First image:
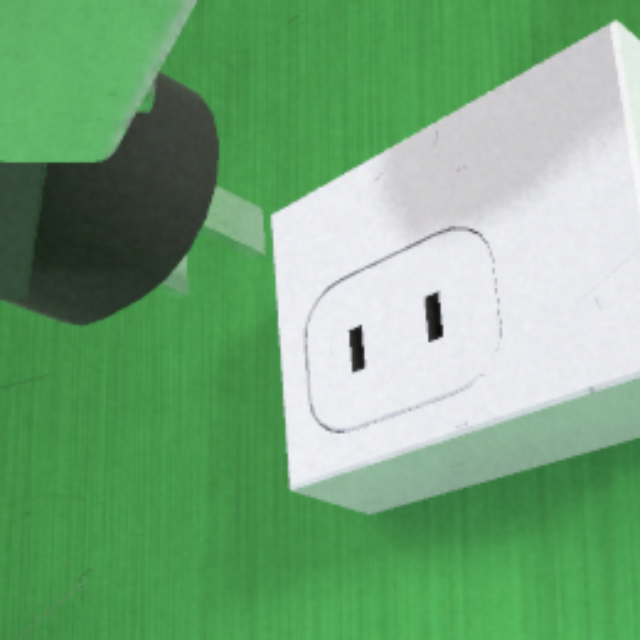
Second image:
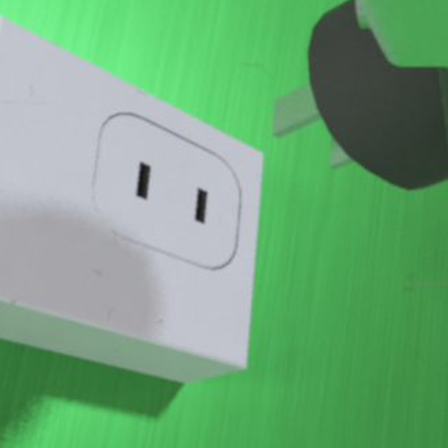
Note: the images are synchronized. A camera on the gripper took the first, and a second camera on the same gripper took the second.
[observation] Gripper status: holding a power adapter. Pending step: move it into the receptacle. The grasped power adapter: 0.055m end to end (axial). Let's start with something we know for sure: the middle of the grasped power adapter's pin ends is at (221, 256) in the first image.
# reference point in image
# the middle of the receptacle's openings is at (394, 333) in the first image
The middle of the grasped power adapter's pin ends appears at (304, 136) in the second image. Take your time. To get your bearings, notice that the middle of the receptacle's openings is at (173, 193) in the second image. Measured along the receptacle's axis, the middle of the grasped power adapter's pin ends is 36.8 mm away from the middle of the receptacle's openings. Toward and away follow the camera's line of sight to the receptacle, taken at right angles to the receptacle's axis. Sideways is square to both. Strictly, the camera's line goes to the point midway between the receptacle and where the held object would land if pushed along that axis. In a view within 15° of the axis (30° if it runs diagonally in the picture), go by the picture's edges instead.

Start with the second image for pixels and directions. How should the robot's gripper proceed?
It's lined up and straight, so push it straight in.
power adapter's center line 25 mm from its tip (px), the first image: (76, 189)
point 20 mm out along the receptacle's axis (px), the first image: (307, 293)
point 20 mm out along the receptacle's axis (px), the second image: (239, 164)
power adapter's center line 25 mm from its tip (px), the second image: (415, 87)
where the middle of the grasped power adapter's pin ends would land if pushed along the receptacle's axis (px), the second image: (174, 194)
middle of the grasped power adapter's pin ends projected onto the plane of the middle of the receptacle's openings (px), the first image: (392, 334)
